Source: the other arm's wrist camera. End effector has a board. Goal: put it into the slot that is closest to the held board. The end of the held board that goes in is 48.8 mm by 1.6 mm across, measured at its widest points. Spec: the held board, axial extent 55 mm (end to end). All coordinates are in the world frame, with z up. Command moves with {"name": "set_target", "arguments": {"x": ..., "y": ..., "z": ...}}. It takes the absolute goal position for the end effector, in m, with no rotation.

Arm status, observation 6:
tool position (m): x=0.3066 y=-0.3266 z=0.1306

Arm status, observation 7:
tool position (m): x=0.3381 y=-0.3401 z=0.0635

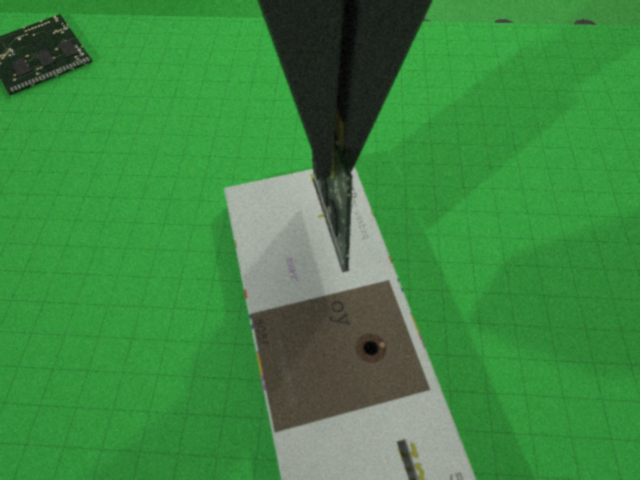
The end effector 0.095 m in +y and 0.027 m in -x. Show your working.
Now at x=0.3381 y=-0.3401 z=0.0635
Move by x=-0.0270 y=0.0950 z=0.0000
x: 0.3381 - 0.0270 = 0.3111
y: -0.3401 + 0.0950 = -0.2451
z: 0.0635 + 0.0000 = 0.0635
So: {"name": "set_target", "arguments": {"x": 0.3111, "y": -0.2451, "z": 0.0635}}
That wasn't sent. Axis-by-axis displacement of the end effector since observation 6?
x=0.0315 y=-0.0135 z=-0.0671
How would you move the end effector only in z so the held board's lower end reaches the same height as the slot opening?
{"name": "set_target", "arguments": {"x": 0.3381, "y": -0.3401, "z": 0.0517}}
